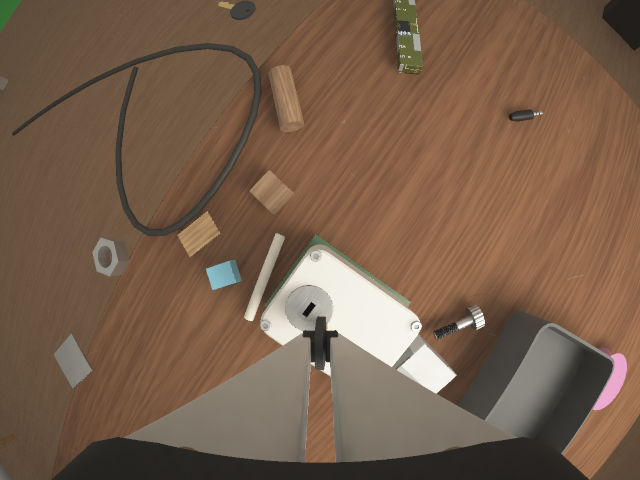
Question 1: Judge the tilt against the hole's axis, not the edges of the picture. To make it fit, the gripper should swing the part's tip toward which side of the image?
Left
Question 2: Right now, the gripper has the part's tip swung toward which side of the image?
Right
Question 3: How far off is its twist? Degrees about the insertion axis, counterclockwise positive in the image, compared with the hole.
+36
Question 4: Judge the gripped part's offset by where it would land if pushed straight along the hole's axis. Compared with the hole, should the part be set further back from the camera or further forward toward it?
Further forward
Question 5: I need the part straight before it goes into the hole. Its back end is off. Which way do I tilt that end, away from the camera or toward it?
Away from the camera.
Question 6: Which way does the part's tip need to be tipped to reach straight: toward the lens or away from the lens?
Toward the lens, by 6°.
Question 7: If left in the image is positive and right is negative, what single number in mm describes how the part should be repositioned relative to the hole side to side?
+10.2 mm
